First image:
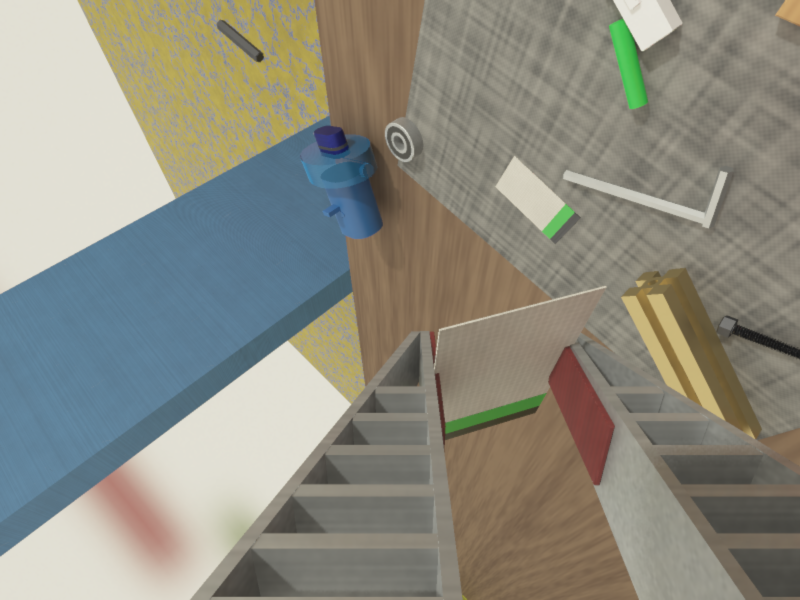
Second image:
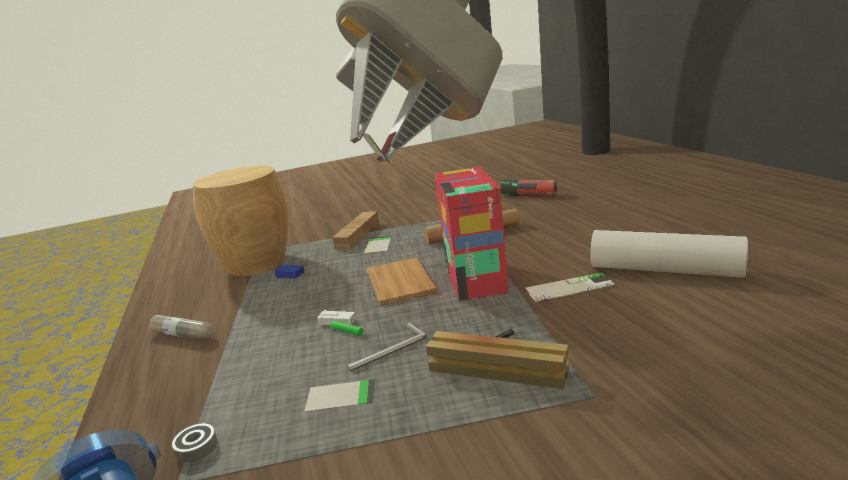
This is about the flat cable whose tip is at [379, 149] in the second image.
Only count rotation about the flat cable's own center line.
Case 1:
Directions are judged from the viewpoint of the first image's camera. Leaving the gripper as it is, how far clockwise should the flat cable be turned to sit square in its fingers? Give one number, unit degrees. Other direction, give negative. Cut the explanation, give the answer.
17
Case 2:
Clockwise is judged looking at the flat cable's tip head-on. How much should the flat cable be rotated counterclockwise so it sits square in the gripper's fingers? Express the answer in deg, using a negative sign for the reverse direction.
17
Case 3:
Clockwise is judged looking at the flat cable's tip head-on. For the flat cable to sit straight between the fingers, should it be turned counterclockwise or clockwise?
Counterclockwise
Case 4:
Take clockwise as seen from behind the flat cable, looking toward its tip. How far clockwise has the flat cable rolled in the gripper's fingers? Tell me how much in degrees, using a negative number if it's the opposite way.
-17
